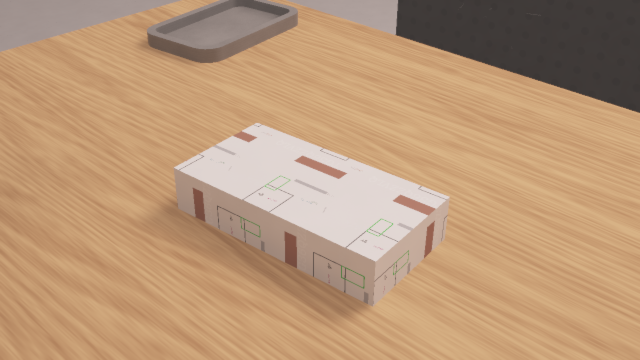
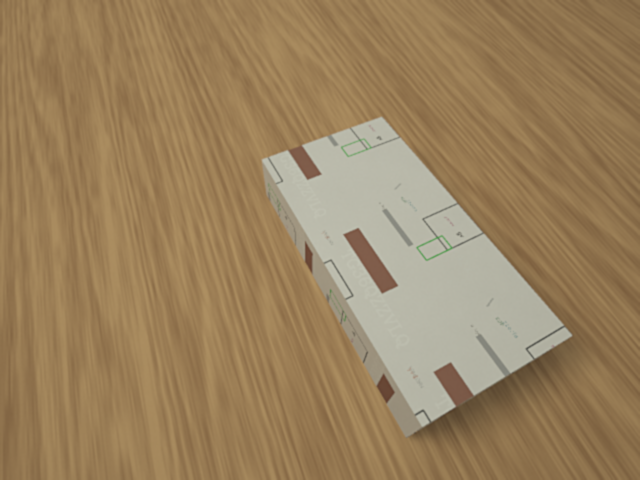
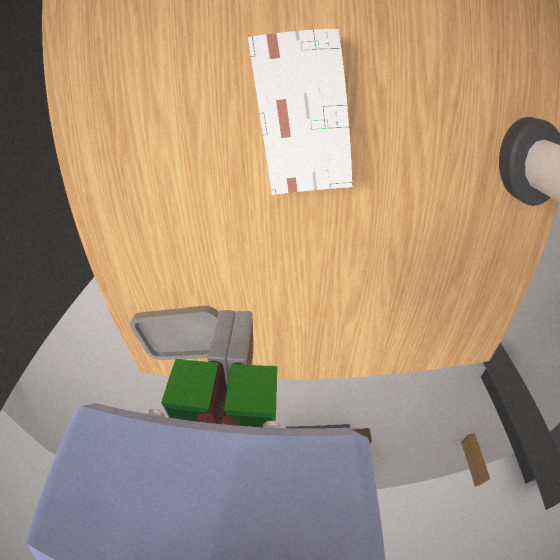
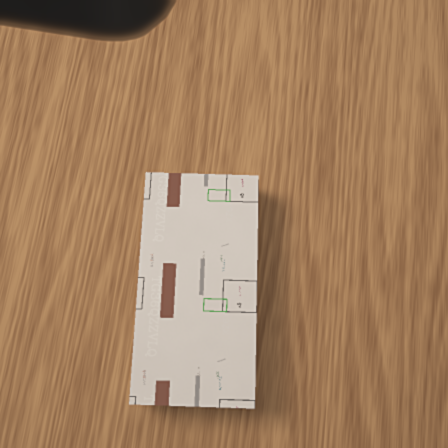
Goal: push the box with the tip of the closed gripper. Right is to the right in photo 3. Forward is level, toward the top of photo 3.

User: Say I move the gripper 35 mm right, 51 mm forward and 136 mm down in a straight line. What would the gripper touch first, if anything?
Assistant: The box
